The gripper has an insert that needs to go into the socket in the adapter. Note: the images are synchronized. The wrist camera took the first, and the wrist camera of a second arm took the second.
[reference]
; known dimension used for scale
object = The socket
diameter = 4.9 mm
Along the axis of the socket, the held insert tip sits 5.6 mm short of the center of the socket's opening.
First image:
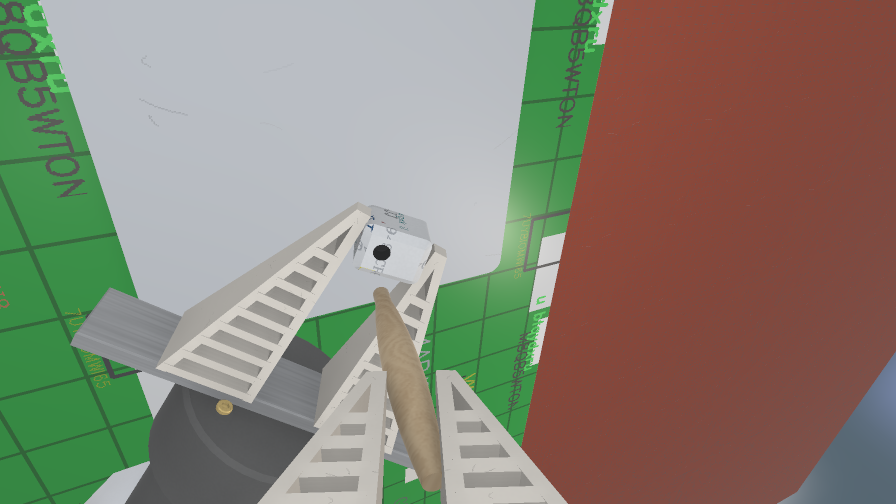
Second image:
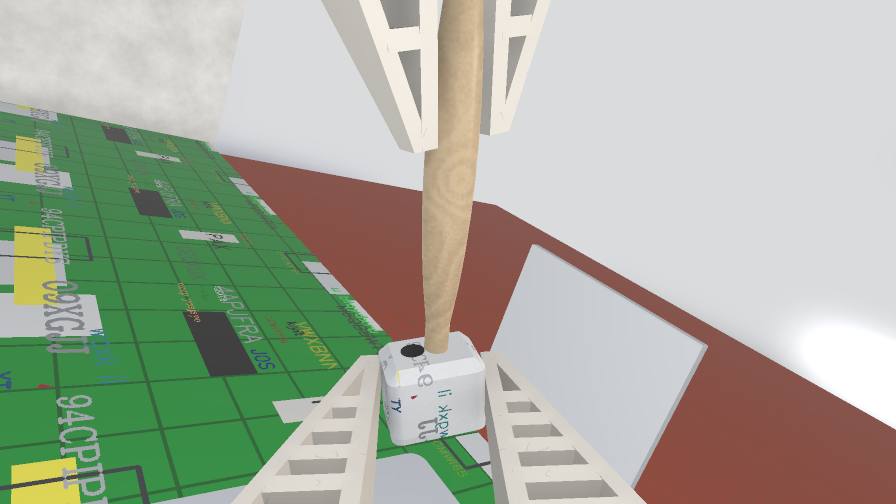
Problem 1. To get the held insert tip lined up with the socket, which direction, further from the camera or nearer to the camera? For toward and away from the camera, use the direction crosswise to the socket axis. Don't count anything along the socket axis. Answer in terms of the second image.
Further
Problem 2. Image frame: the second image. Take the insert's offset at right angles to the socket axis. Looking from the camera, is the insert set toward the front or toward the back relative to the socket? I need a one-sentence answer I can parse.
It is set toward the front.
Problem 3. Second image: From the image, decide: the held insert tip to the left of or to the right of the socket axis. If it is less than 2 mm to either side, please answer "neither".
Right
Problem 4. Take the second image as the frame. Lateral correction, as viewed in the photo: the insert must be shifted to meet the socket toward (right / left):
Left
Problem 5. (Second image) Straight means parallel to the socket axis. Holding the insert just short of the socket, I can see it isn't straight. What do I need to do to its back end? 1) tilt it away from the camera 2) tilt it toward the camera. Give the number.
2
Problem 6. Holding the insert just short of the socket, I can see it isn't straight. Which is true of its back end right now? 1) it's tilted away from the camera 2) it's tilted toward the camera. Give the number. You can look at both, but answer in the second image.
1
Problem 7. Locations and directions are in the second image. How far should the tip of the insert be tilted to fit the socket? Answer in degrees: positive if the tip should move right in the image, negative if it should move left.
+6.6°
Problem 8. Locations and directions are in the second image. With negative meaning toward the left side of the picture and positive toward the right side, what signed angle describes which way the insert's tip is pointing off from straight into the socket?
-6.6°
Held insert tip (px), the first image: (380, 293)
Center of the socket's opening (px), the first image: (381, 252)
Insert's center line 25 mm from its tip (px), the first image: (396, 347)
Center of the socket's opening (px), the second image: (412, 350)
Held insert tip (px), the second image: (435, 348)
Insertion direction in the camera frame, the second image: [0.03, 0.93, 0.38]
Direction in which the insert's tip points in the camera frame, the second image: [-0.08, 0.95, 0.30]
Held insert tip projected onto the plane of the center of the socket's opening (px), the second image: (437, 373)
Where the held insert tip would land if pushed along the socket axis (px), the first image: (380, 283)
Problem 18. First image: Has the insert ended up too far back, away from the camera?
Yes
